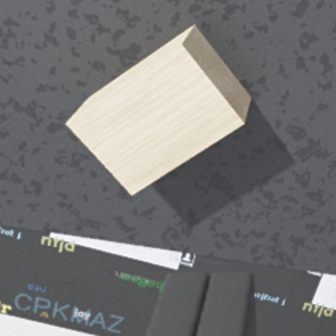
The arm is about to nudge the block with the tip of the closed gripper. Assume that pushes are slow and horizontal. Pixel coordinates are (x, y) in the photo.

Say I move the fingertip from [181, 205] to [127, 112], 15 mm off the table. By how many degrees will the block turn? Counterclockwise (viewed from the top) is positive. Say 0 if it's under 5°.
-50
